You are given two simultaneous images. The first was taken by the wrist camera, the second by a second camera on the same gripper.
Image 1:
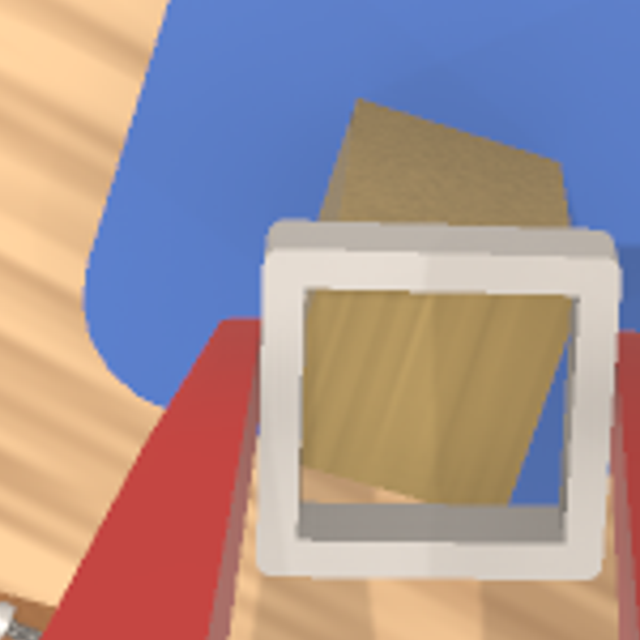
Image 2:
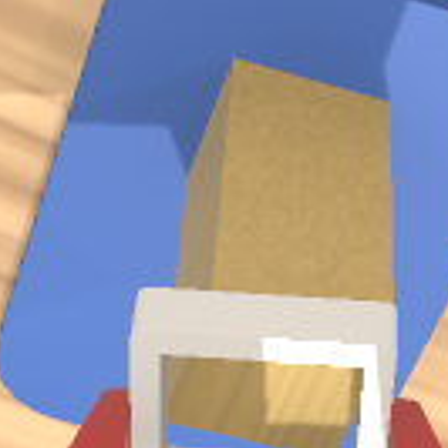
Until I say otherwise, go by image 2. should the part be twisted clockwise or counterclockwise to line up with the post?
clockwise
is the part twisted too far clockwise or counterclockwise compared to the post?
counterclockwise
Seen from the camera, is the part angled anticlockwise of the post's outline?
Yes
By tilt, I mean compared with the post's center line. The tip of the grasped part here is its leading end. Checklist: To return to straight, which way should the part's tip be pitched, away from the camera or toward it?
The tip should be pitched 2° toward the camera.
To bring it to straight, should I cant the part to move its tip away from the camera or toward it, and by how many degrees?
Tip toward the camera, 2°
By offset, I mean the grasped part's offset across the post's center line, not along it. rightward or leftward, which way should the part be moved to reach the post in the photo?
rightward
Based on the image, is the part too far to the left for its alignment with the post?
Yes
